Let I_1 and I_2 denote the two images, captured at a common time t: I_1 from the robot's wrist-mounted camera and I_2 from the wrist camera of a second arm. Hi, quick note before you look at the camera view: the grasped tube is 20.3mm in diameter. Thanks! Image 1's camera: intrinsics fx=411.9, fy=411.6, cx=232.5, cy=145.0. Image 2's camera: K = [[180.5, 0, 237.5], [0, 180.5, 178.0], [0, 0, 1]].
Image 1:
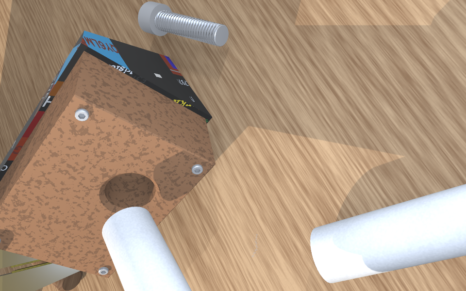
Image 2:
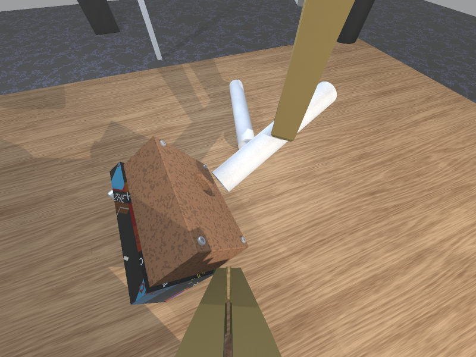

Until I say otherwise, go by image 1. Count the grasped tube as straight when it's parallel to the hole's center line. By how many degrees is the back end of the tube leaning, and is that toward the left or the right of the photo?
19°, toward the right.

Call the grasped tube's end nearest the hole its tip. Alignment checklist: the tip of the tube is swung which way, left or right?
left

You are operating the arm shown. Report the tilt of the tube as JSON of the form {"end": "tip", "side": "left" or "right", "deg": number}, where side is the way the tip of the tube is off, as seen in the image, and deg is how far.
{"end": "tip", "side": "left", "deg": 19}

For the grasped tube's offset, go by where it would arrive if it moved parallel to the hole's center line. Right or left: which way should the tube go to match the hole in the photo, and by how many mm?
Right, 1.0 mm

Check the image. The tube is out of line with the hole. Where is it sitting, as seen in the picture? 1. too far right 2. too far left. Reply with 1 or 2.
2

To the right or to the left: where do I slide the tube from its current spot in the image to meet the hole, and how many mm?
To the right, 1.0 mm

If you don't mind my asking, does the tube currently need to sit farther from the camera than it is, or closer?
closer
